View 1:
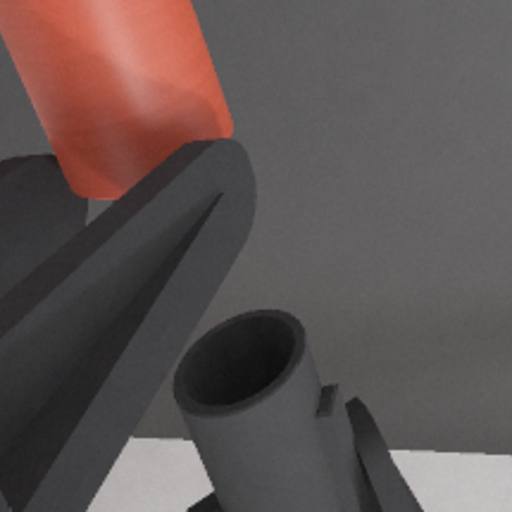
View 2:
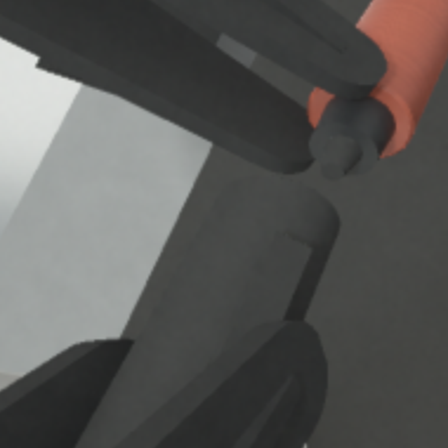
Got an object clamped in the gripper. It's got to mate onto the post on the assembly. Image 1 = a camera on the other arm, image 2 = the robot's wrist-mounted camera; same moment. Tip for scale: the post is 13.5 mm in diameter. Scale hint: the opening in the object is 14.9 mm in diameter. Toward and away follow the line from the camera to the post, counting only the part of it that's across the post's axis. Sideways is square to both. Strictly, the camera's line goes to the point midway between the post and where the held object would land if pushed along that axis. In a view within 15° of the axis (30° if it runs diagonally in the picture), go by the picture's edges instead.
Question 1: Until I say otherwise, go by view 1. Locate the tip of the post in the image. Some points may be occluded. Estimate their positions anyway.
[191, 245]
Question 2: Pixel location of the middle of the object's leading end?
[240, 358]
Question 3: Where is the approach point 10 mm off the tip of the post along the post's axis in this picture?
[212, 298]
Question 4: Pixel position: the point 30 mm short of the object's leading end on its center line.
[285, 481]
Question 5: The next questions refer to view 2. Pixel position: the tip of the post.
[332, 172]
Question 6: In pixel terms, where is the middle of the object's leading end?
[280, 214]
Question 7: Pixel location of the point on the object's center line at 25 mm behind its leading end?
[214, 351]
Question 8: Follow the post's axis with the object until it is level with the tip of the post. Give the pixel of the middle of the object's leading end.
[320, 146]
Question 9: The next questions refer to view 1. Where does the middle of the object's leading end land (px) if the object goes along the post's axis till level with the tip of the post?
[204, 265]
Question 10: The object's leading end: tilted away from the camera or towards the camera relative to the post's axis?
Towards
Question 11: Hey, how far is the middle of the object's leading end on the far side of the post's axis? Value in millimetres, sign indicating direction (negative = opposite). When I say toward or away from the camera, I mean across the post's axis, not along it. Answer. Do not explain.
-6
